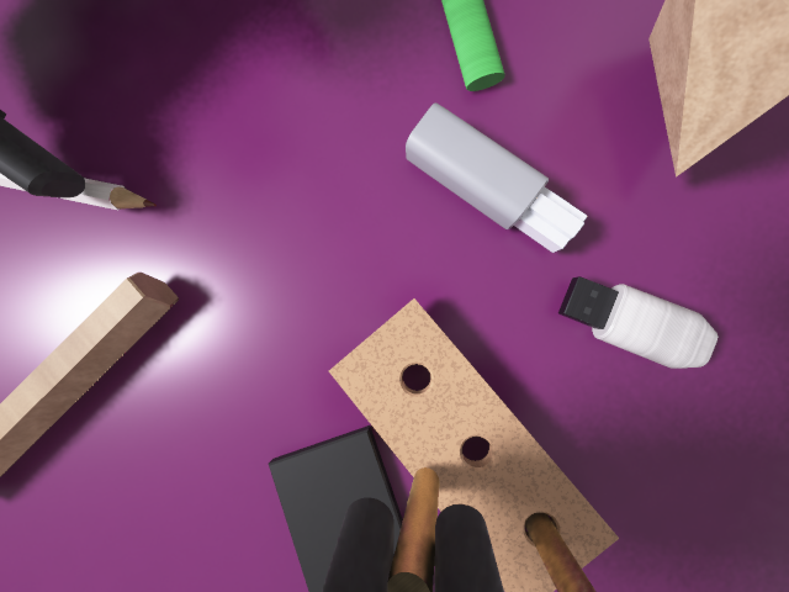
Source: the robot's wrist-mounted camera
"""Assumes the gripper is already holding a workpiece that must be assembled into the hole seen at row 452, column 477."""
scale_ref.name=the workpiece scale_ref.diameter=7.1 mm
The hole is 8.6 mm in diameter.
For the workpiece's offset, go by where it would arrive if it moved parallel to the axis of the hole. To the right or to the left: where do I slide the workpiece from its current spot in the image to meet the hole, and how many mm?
To the right, 15.5 mm
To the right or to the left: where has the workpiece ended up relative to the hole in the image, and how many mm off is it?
To the left, 15.5 mm
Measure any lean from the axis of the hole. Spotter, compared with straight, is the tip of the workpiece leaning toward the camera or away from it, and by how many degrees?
Away from the camera, 7°
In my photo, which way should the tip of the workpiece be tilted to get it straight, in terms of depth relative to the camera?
Toward the camera
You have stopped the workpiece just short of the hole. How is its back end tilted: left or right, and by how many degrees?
Left, 4°
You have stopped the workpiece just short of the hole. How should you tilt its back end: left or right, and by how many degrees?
Right, 4°
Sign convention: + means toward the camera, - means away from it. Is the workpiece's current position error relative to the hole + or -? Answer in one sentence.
The error is -.
